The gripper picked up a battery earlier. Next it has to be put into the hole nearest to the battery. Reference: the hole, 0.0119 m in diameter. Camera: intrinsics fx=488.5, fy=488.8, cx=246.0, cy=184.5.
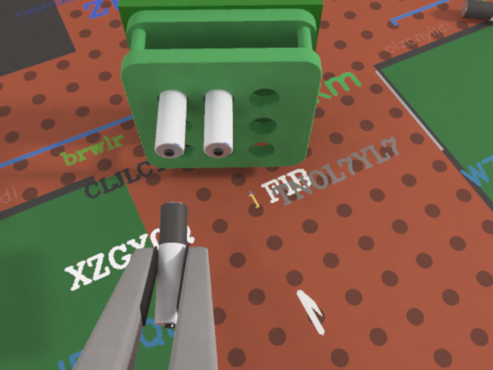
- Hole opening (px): [178, 127]
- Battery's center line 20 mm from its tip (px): [172, 257]
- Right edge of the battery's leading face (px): [187, 206]
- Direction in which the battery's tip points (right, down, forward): [-0.02, -0.92, 0.38]
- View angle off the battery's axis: 70 deg
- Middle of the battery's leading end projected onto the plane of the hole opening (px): [178, 131]
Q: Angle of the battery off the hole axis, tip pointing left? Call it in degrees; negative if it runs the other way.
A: +1
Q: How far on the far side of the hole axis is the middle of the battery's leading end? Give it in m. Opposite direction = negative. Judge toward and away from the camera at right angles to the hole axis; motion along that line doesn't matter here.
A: +0.0027
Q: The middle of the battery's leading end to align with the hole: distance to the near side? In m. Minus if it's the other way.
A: +0.0027
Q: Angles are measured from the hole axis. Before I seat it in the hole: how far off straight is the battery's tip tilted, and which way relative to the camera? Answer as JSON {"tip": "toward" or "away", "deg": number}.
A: {"tip": "toward", "deg": 7}
